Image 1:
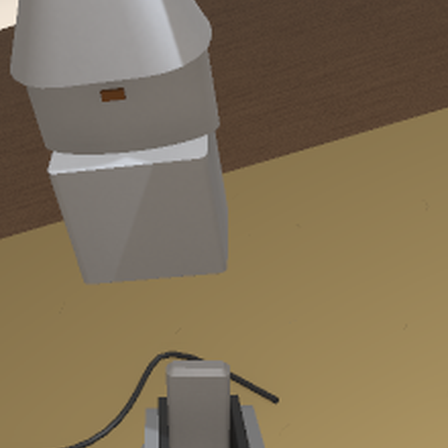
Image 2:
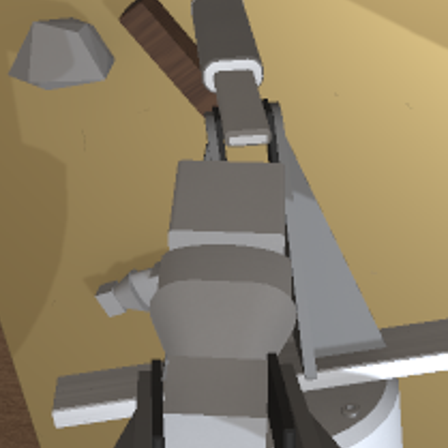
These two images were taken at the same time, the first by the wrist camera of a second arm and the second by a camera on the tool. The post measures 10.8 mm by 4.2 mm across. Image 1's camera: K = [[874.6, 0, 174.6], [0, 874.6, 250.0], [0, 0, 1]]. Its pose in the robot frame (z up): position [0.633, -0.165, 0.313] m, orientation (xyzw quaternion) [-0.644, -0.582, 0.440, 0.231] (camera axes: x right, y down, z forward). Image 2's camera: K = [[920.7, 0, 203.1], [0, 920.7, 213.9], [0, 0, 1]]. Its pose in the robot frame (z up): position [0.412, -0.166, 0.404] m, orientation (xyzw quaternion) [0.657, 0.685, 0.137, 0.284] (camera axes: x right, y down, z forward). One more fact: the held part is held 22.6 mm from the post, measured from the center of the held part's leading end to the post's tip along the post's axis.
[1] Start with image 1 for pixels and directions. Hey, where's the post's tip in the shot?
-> (198, 364)

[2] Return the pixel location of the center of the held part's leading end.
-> (158, 246)

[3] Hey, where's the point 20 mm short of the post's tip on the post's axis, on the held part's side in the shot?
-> (196, 261)

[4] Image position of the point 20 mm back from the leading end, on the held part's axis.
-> (132, 140)

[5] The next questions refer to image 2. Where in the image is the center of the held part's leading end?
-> (231, 188)

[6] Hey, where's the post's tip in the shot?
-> (248, 139)

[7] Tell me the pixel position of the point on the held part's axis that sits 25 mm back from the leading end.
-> (225, 275)

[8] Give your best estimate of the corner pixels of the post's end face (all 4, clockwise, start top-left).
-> (229, 137), (267, 134), (267, 142), (229, 145)

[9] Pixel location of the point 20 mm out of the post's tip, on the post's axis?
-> (258, 181)

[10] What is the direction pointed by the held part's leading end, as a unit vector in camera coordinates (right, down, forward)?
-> [0.07, -0.68, 0.73]

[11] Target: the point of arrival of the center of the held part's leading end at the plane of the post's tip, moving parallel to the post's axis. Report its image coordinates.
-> (222, 140)

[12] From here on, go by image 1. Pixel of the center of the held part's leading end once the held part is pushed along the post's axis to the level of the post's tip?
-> (162, 362)

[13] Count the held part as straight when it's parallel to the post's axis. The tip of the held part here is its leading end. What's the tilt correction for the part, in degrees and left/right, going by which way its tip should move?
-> 9° left

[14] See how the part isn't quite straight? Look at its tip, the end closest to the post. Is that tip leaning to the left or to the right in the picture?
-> Right

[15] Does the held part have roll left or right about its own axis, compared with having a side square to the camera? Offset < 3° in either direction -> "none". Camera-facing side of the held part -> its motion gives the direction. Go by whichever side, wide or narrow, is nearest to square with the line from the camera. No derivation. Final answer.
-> left

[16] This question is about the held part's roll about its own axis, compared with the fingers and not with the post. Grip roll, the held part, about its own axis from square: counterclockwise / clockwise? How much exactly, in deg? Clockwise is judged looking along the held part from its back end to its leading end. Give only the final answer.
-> 1° counterclockwise

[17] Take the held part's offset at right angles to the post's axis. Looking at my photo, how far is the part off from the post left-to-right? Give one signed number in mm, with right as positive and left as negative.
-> -6.0 mm

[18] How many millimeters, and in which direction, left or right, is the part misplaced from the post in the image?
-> 6.0 mm, left

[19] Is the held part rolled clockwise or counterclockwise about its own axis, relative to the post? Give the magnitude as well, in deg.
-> 2° clockwise

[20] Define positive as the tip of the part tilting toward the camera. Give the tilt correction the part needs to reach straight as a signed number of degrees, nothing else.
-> 11

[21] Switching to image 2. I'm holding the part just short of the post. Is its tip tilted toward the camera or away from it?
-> Toward the camera.
